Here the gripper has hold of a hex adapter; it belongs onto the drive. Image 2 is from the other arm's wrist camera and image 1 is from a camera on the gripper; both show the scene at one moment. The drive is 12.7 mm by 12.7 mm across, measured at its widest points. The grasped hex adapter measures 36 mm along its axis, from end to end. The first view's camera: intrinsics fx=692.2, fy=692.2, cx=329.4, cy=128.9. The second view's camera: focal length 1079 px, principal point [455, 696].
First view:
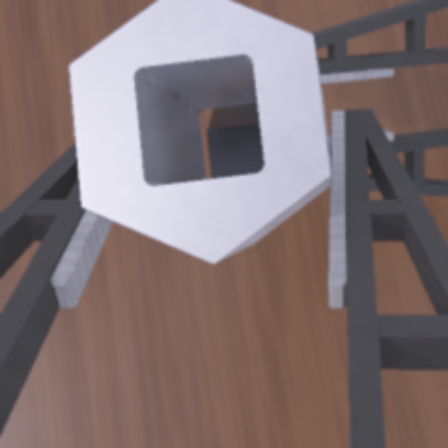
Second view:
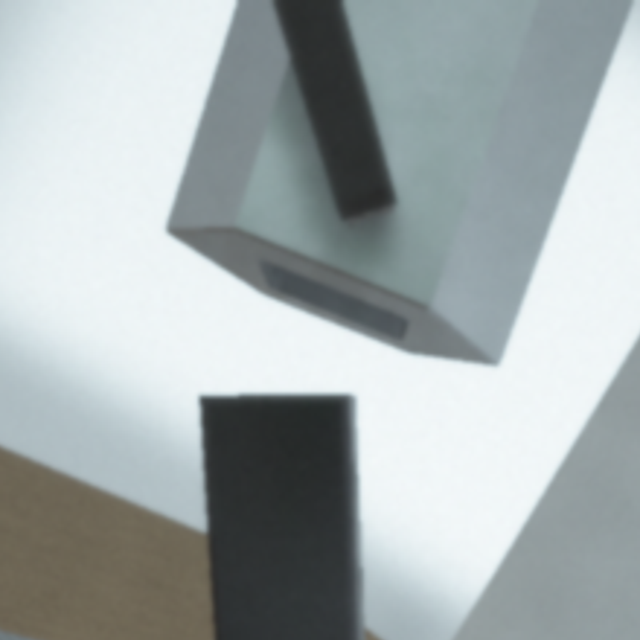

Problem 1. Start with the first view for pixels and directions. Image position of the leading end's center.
[244, 145]

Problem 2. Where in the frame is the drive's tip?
[247, 160]

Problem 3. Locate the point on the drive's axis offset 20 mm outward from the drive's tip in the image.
[244, 202]

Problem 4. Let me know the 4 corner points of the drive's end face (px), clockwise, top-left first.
[205, 128], [281, 121], [286, 192], [213, 198]

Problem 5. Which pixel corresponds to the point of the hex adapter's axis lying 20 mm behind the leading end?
[222, 133]

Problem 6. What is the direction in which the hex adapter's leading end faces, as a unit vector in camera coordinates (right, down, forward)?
[0.01, 0.10, 0.99]

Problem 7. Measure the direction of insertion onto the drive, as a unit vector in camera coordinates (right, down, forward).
[-0.10, -0.26, 0.96]

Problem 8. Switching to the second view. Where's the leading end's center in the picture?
[335, 302]

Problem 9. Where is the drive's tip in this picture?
[282, 394]

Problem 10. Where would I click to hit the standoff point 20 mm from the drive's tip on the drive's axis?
[270, 147]

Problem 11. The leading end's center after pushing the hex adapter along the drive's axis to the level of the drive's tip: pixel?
[338, 394]

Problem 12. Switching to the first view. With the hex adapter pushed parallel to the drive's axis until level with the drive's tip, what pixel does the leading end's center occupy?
[245, 132]

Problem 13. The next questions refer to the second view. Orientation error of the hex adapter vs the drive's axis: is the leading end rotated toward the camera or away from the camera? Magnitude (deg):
toward, 3°

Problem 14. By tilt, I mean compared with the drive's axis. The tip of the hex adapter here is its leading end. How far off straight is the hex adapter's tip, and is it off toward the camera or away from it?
3°, toward the camera

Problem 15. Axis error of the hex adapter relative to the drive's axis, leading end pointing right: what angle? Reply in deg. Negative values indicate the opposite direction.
-22

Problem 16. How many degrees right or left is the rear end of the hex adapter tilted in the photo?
22° right.

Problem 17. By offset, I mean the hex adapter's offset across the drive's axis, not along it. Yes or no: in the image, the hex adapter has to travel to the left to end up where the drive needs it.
Yes

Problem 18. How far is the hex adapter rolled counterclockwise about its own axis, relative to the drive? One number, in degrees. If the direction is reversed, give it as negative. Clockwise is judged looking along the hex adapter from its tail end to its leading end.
3
